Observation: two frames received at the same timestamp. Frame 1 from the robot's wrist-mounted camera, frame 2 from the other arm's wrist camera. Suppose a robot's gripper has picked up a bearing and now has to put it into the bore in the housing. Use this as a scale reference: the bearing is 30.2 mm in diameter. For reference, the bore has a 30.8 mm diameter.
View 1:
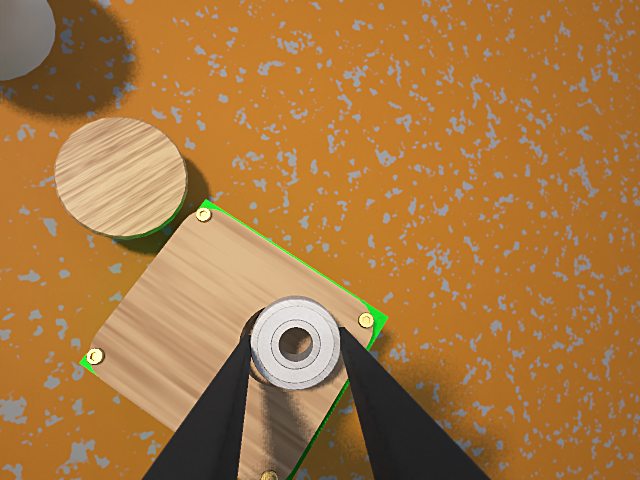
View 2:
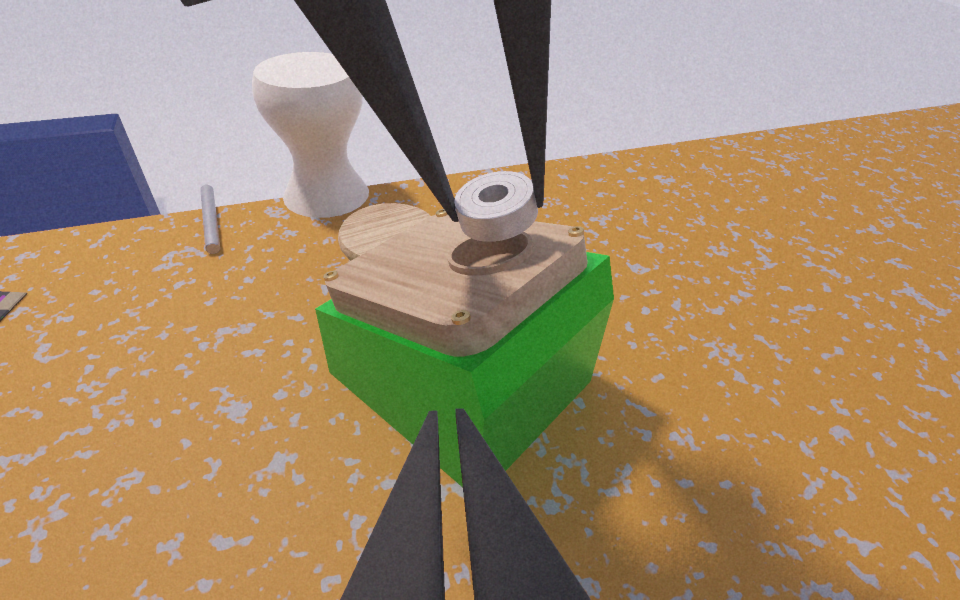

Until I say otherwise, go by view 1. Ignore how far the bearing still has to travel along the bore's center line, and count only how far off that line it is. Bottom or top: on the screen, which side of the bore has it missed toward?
top

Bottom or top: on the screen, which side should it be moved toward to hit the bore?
bottom

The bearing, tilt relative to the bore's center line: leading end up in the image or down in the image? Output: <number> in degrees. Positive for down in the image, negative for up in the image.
-14

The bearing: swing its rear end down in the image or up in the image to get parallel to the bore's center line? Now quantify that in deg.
up, 14°

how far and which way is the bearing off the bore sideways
5.7 mm right

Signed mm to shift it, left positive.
5.7 mm

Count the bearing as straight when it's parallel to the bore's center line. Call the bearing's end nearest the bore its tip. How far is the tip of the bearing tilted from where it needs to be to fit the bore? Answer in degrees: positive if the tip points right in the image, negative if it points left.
-2°
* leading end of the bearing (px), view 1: (295, 338)
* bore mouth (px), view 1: (279, 344)
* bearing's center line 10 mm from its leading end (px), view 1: (295, 344)
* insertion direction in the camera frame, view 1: [-0.05, 0.26, 0.96]
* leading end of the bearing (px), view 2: (498, 216)
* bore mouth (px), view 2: (489, 247)
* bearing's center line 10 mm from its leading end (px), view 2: (493, 194)
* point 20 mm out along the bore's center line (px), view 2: (478, 200)
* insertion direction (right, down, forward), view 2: [0.21, 0.85, 0.48]
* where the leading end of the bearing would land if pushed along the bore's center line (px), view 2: (504, 243)
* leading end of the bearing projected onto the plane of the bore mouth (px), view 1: (295, 339)

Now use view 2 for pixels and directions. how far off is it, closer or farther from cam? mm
farther, 0.7 mm

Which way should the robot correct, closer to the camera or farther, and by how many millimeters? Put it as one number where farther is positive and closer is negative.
-0.7 mm
